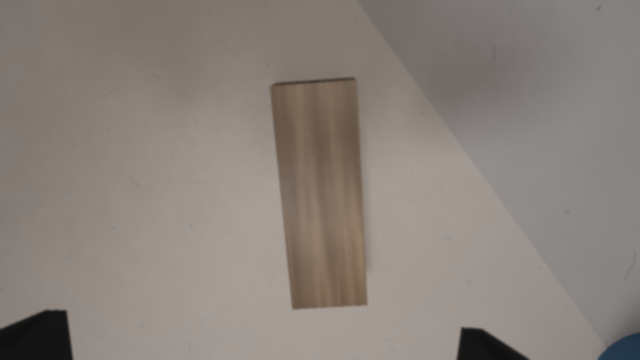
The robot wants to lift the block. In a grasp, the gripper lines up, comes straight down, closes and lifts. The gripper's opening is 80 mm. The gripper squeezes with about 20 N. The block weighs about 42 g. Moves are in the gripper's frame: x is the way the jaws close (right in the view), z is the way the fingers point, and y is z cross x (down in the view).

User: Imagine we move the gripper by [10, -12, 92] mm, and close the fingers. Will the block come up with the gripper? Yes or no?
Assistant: Yes

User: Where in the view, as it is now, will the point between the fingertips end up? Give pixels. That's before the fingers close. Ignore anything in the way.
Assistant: [320, 177]

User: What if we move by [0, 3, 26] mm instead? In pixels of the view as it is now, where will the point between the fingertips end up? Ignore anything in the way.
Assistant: [276, 297]

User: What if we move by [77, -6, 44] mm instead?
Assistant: [539, 251]

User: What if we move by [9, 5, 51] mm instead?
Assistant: [311, 261]

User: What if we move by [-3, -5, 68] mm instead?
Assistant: [282, 215]

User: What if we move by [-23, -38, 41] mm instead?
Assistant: [199, 132]
